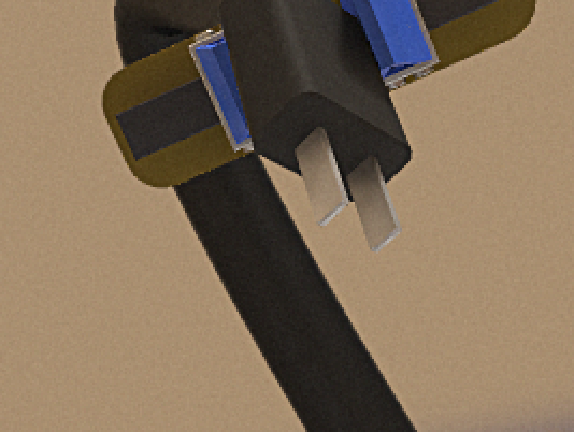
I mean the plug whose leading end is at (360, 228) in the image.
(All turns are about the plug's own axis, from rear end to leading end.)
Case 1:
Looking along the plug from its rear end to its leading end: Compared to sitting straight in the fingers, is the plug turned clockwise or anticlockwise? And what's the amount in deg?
28 degrees clockwise
